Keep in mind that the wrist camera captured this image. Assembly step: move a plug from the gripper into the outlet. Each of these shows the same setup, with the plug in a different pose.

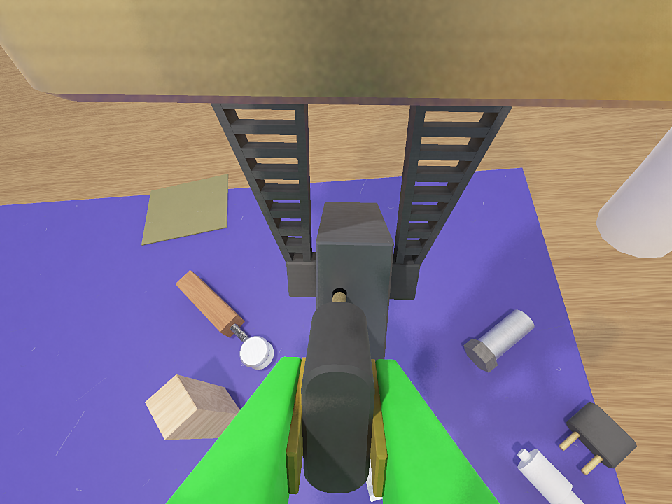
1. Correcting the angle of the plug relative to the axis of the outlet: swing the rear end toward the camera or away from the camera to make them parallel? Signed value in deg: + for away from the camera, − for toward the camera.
0
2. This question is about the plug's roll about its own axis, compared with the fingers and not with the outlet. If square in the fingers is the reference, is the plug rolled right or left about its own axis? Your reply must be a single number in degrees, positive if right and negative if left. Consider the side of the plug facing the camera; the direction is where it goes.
0
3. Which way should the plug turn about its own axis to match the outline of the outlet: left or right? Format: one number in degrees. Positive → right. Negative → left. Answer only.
0
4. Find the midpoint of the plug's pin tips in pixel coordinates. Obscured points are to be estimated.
(339, 321)
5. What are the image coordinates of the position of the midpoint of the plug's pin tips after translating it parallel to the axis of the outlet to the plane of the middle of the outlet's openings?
(339, 319)
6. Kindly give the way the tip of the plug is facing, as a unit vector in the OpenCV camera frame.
[0.02, -0.36, 0.93]

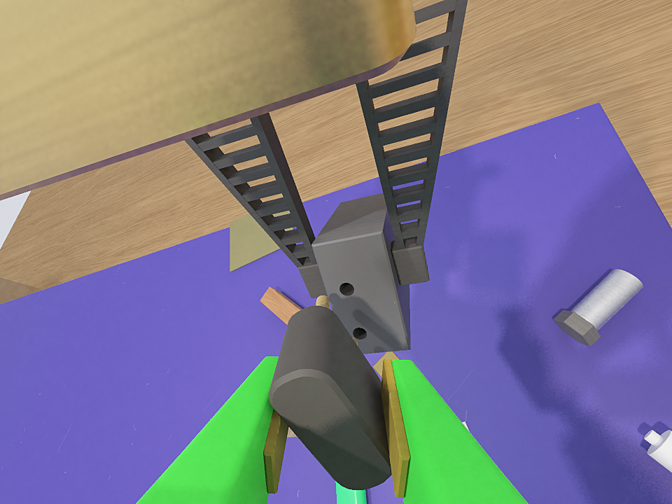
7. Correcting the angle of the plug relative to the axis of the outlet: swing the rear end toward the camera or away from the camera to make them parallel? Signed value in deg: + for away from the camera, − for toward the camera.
+4
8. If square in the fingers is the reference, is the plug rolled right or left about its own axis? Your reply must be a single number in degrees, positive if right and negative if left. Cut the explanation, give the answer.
-31
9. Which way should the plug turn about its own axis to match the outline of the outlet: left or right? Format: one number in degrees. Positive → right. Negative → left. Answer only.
+15
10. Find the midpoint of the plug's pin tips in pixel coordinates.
(337, 321)
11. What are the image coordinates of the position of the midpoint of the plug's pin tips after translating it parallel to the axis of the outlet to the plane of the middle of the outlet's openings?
(341, 308)
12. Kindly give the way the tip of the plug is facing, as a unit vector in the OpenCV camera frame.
[0.02, -0.36, 0.93]

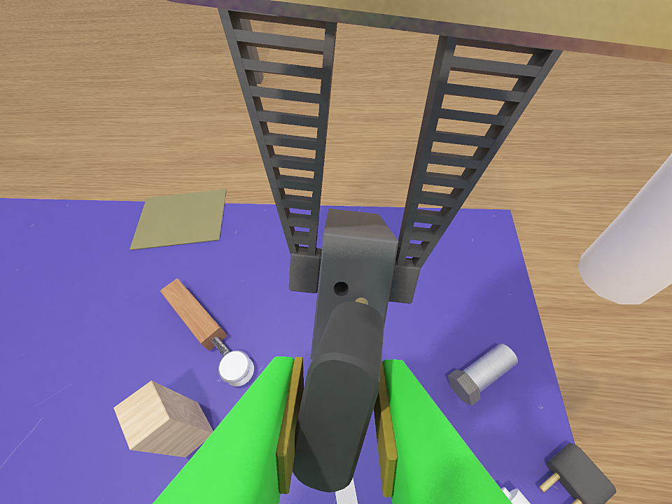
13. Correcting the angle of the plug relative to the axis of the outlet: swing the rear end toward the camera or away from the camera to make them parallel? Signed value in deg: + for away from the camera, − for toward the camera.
0
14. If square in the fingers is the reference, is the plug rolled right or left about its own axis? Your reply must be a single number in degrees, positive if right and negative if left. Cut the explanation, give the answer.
+11
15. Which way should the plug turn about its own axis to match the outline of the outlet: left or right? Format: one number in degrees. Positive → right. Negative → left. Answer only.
-5
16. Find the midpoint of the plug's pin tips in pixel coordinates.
(355, 327)
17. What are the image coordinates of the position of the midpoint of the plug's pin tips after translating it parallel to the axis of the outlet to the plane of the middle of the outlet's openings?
(355, 323)
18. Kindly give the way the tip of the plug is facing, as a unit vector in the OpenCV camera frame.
[0.18, -0.28, 0.94]
